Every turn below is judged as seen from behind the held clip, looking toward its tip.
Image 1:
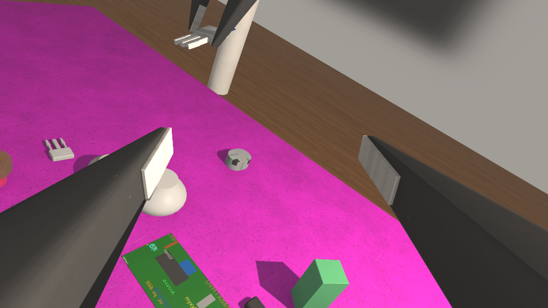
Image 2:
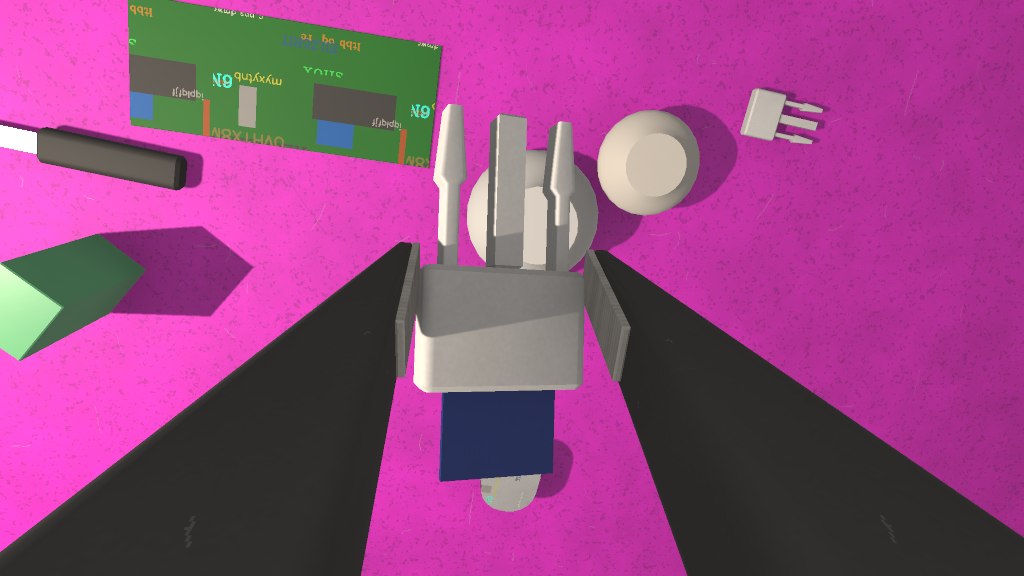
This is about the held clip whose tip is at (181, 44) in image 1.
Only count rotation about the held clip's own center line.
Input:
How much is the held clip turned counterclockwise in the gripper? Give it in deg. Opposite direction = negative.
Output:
-15
